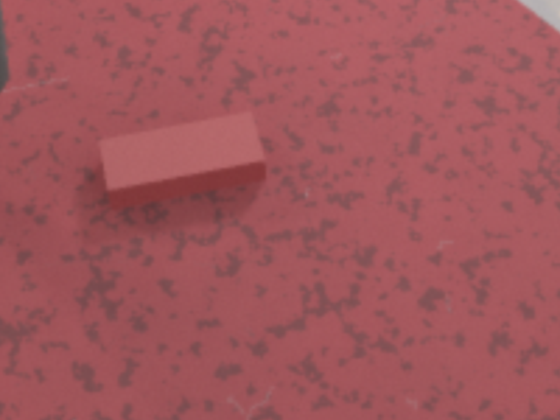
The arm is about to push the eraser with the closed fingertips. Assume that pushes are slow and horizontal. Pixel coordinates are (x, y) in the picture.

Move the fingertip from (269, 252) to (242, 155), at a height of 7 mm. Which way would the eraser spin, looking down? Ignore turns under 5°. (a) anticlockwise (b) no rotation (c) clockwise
a
